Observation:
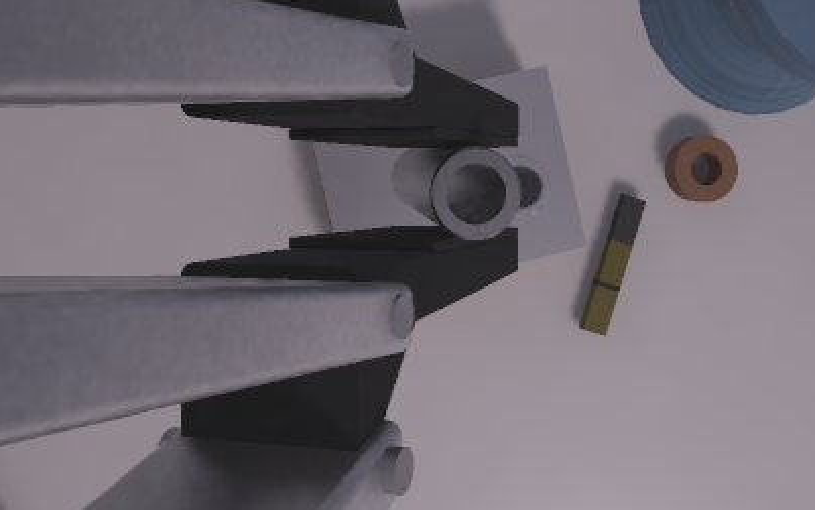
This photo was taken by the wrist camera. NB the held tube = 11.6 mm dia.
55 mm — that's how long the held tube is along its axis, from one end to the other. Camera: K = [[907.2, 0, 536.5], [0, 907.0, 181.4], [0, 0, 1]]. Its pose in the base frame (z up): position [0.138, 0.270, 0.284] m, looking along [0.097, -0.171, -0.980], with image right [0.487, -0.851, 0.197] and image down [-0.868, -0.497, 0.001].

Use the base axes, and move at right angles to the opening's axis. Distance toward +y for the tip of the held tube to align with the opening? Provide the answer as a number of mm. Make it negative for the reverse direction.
-29.8
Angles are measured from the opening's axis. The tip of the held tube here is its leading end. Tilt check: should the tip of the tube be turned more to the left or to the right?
right
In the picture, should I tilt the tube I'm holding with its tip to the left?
No
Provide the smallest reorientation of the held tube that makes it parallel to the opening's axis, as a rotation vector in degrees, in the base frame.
[-3, 1, 0]
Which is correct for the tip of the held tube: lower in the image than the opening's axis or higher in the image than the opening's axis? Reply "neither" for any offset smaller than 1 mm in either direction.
Higher
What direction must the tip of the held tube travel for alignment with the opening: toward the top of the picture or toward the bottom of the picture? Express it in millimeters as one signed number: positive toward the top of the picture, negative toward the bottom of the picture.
-2.2
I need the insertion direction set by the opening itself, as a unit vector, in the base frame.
[0.00, 0.00, -1.00]
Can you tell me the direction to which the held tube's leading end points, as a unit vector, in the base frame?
[0.01, 0.06, -1.00]
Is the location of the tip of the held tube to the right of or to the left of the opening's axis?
Left
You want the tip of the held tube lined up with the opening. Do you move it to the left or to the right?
Right
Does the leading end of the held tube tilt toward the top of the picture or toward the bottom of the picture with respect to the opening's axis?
Up
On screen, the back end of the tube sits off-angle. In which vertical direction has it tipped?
Down
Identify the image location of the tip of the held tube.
(423,178)
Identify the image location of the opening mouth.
(520,187)
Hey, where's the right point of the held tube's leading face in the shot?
(454,177)
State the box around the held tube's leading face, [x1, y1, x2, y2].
[391, 146, 454, 209]
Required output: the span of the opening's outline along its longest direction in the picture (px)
43 px
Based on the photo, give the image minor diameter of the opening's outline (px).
42 px
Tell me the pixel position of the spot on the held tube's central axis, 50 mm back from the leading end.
(470,191)
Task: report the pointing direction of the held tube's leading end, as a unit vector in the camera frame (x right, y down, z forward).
[-0.24, -0.04, 0.97]
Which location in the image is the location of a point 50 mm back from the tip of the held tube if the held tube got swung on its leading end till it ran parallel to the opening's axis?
(452,176)
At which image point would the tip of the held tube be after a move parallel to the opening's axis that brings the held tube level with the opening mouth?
(400,179)
